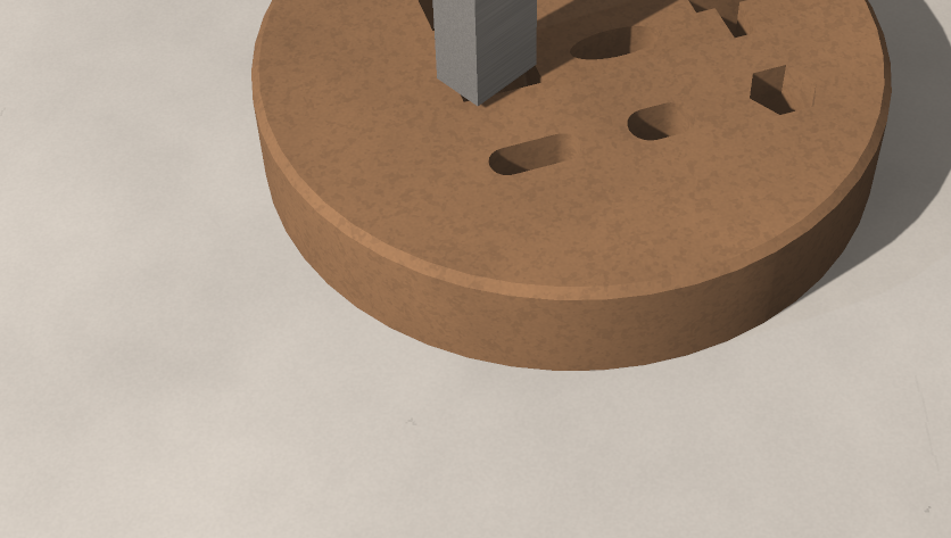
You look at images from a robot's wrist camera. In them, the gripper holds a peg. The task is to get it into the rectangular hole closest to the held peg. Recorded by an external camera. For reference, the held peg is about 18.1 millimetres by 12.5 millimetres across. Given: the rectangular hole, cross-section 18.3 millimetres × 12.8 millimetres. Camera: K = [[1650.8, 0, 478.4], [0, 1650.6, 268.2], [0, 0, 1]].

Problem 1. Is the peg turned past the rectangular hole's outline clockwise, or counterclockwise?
counterclockwise

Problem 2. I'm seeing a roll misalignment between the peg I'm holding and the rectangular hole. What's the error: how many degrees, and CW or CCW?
26° CCW

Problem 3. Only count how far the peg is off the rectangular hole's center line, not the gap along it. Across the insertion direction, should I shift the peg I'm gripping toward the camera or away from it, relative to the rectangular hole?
I should shift it away from the camera.

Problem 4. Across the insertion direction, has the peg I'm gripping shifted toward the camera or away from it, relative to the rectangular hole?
It has shifted toward the camera.

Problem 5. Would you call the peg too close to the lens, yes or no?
Yes

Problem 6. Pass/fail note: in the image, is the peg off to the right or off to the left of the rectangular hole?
Off to the left

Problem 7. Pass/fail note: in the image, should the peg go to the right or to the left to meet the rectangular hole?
To the right
